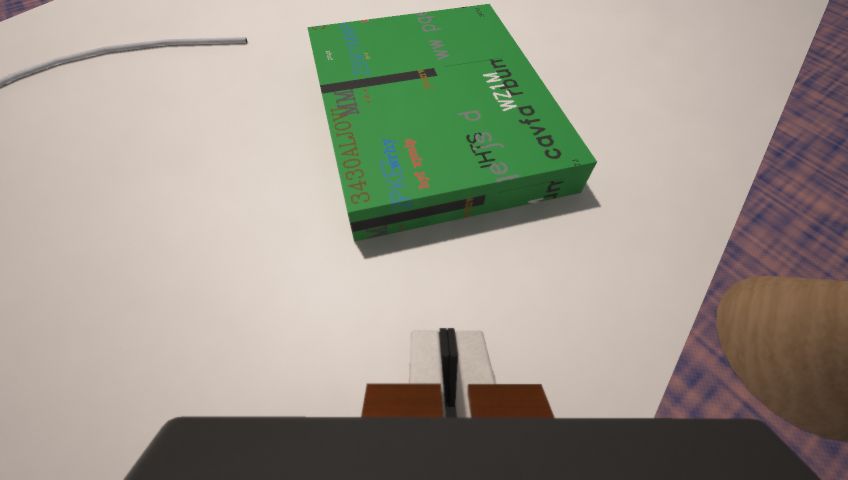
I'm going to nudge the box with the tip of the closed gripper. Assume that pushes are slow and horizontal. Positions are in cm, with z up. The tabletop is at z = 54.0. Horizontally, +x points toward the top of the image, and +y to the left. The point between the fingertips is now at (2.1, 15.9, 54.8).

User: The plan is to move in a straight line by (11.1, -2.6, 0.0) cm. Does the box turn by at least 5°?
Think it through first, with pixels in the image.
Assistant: The push goes from (445, 352) to (491, 130).
In the image, it goes mostly up.
The center of mass is at (432, 103).
The push's line passes right of the center of mass.
Pushing up, right of the center of mass, turns it counterclockwise.
Answer: Yes
